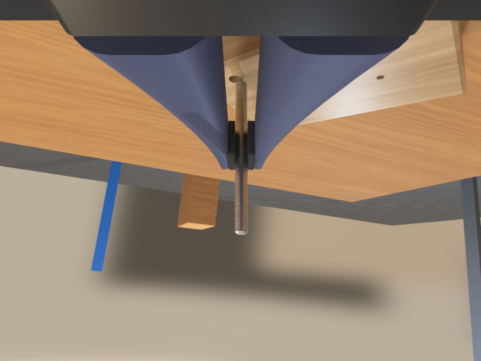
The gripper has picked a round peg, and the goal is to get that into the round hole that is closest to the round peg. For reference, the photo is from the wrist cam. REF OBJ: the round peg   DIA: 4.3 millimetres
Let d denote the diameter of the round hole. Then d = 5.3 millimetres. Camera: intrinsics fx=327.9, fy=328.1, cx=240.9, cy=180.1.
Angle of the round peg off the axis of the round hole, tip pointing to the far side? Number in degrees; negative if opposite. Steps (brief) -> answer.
If it were straight, the round peg would be seen about 60° from end-on
It's seen about 54° from end-on
Its back end leans 60 - 54 = 6° to the near side, so its tip points to the far side
So: 6
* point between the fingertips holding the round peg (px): (241, 154)
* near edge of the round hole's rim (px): (236, 75)
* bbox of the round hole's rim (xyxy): [228, 75, 242, 83]
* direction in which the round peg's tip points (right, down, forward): [0.00, -0.94, 0.33]
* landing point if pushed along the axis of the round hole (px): (241, 80)
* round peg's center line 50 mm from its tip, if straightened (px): (228, 213)
